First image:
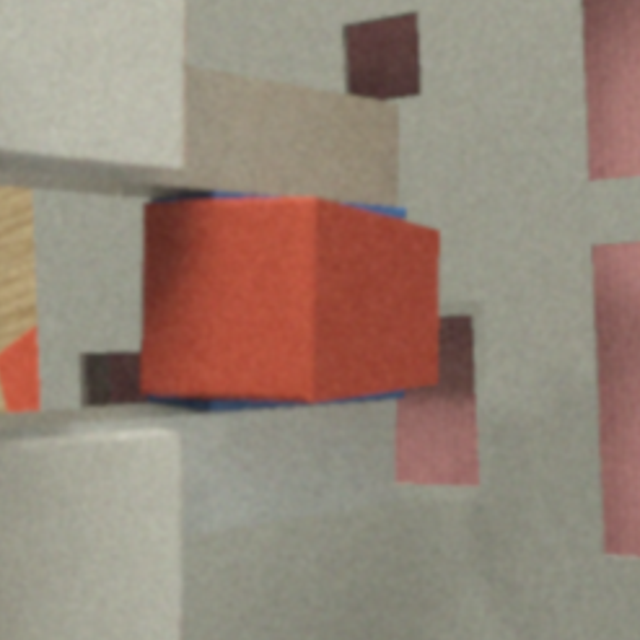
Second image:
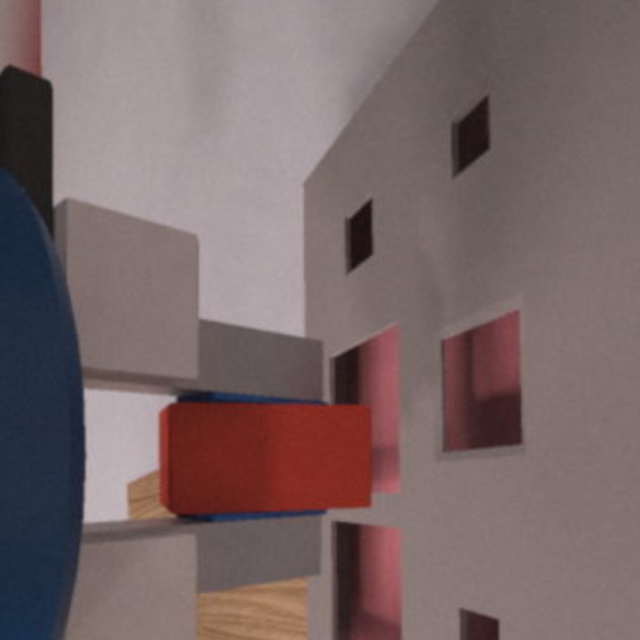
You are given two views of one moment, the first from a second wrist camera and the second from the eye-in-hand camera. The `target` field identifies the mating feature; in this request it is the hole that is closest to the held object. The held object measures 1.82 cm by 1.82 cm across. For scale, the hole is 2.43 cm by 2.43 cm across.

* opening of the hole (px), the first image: (394, 401)
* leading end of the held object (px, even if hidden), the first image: (369, 306)
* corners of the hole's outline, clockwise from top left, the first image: (316, 320), (471, 314), (477, 488), (323, 482)
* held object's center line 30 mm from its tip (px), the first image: (252, 300)
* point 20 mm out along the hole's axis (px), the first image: (332, 413)
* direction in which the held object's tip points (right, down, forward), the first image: [0.42, 0.00, 0.91]
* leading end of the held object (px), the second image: (352, 456)
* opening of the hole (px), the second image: (474, 386)
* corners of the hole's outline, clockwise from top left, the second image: (437, 339), (515, 306), (518, 444), (439, 452)
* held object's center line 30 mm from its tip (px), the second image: (197, 458)
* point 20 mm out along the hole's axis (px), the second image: (381, 381)
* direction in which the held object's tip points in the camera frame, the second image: [0.96, -0.01, 0.27]
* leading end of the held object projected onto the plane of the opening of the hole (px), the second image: (454, 457)
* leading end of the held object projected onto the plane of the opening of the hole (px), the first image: (435, 306)

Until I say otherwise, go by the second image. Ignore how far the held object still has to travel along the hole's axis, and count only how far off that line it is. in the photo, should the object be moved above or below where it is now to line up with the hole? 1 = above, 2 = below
1

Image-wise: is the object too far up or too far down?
Too far down

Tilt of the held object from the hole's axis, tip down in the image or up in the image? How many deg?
up, 1°

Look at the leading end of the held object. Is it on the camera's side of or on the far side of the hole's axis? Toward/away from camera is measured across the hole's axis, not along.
far side

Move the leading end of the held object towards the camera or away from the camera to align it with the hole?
towards

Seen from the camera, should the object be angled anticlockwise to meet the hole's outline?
Yes

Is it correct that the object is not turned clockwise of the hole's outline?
No

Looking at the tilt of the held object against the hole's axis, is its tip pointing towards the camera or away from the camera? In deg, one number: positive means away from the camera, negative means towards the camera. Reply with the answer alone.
-2

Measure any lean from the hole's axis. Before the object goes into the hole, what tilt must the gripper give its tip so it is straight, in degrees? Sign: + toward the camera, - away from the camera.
-2°

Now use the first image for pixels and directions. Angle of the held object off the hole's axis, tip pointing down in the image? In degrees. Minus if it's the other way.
1

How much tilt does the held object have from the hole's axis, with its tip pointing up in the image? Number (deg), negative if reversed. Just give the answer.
-1
